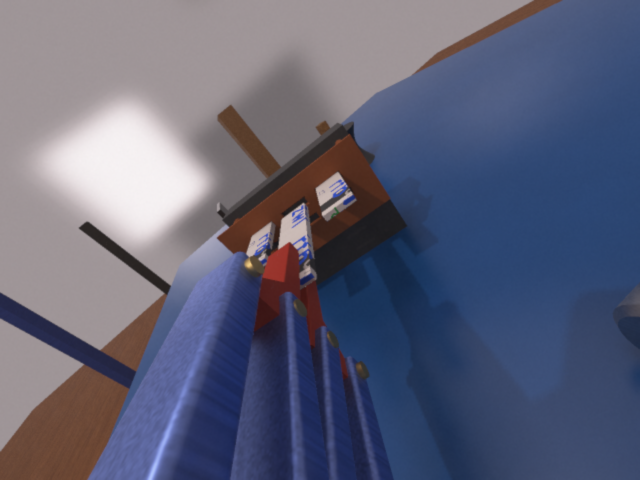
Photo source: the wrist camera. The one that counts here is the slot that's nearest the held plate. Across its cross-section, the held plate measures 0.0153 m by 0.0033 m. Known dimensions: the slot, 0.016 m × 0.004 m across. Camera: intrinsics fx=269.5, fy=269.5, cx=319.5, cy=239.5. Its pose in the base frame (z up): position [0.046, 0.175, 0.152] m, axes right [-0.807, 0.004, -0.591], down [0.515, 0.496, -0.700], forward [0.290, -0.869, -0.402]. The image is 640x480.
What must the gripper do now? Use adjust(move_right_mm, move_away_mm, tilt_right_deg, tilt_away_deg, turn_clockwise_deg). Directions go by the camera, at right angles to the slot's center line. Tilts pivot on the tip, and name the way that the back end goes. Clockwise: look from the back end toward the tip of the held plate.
adjust(0.1, 0.1, 0, 0, 0)
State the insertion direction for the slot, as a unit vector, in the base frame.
[0.10, -1.00, 0.00]
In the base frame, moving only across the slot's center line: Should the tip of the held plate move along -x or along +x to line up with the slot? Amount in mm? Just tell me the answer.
0.0 mm
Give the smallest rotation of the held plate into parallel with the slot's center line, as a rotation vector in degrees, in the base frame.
[0, 0, 0]
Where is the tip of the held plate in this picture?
(294, 213)
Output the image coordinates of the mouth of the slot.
(295, 208)
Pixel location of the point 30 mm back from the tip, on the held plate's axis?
(294, 237)
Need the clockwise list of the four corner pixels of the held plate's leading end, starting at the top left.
(281, 219), (304, 202), (307, 207), (285, 223)
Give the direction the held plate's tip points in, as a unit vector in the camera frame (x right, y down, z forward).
[-0.08, -0.44, 0.89]
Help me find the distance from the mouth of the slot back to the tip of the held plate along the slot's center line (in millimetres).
7.8 mm
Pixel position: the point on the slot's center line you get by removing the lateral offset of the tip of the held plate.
(295, 213)
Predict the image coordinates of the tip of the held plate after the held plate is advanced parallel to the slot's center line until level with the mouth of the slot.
(294, 208)
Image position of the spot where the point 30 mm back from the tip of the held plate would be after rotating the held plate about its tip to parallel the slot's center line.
(294, 237)
